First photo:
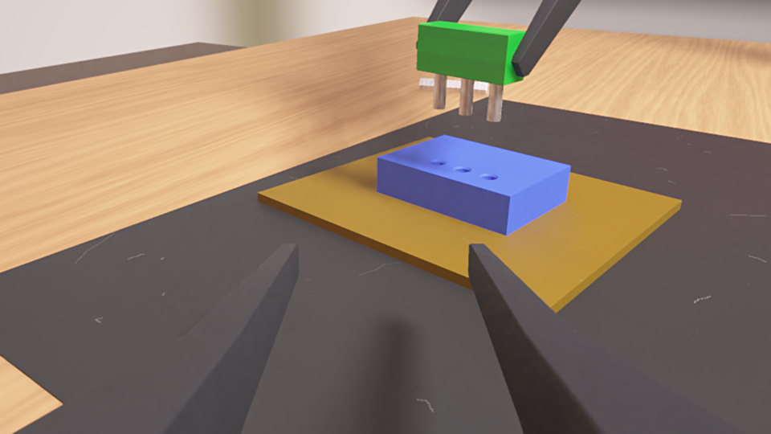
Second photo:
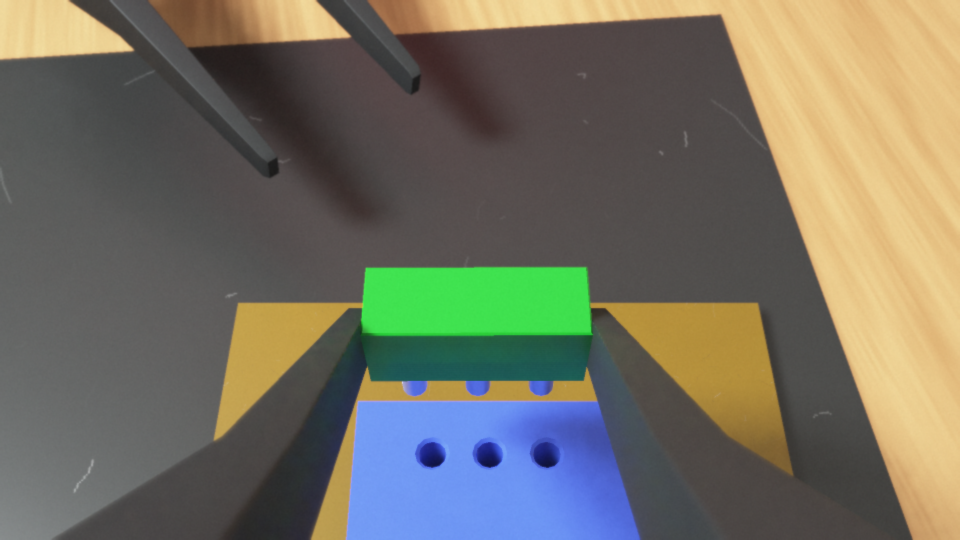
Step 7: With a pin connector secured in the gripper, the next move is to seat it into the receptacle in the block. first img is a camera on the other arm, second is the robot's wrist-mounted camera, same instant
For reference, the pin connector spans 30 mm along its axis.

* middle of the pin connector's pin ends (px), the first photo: [465, 113]
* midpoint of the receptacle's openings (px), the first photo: [462, 169]
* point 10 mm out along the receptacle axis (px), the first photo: [464, 144]
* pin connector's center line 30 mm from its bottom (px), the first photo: [471, 28]
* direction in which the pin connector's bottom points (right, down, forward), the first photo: [-0.02, 0.92, 0.40]
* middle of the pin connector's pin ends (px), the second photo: [477, 384]
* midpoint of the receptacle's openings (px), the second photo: [489, 453]
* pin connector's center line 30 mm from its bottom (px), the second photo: [476, 301]
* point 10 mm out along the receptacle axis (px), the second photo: [490, 433]
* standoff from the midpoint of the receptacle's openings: 23 mm
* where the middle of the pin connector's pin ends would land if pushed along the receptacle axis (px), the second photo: [478, 434]
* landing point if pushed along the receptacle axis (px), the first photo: [461, 173]
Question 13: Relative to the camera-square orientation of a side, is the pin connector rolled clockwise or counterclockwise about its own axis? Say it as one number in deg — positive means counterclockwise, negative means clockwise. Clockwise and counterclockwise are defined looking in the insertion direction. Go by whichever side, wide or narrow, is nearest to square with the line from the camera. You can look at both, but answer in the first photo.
-34
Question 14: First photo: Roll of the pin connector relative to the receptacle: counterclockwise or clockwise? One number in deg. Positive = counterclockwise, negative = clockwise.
0
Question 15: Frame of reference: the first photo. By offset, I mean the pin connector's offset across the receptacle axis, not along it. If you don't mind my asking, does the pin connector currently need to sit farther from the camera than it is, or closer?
farther
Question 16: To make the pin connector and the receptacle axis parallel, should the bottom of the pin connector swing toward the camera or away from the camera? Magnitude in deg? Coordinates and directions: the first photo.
0°
